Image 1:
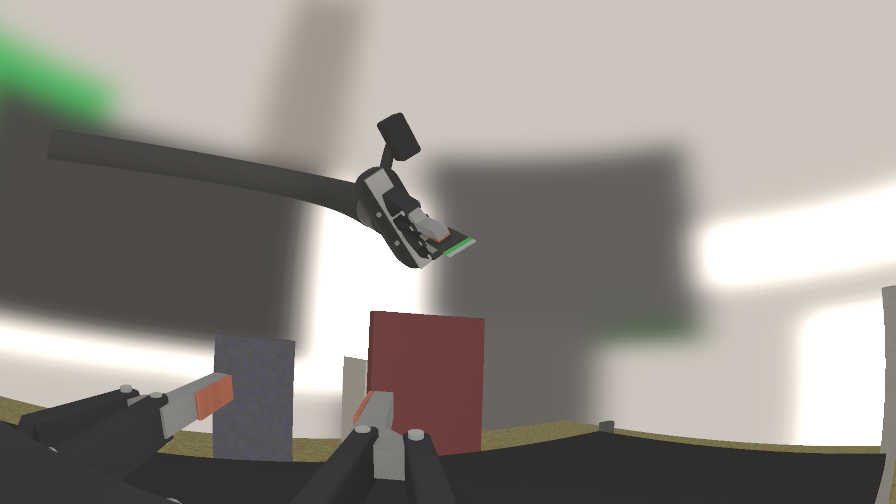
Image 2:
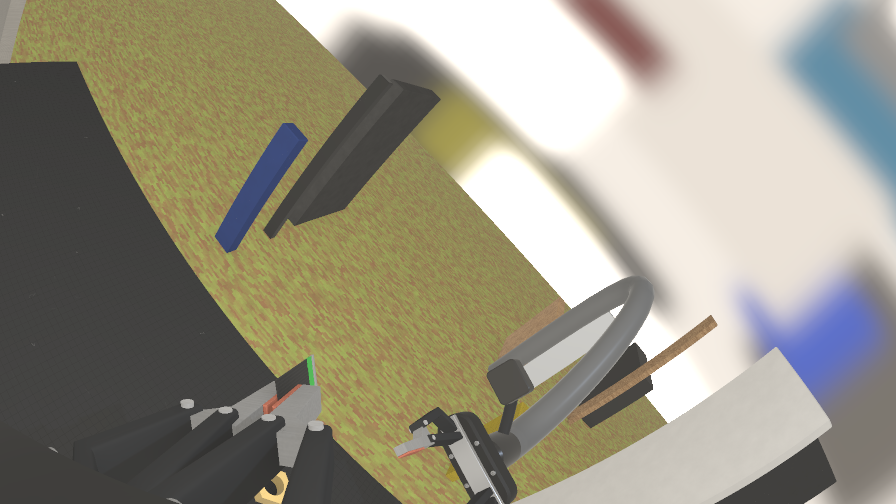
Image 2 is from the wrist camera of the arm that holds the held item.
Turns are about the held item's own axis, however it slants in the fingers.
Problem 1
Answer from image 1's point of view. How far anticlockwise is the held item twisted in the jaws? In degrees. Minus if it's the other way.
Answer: -6
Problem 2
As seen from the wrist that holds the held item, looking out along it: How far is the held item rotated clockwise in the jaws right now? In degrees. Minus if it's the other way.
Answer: -6
